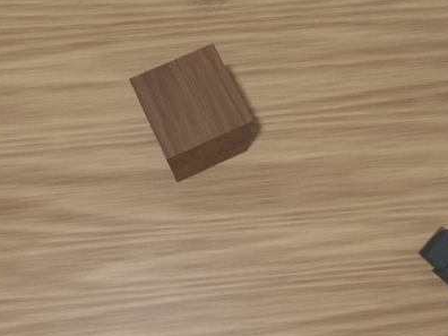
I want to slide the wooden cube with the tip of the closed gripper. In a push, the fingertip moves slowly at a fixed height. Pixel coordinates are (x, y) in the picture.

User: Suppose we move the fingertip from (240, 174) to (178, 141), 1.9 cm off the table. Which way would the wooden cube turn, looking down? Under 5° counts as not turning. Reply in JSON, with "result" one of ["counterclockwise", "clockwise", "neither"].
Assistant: {"result": "clockwise"}
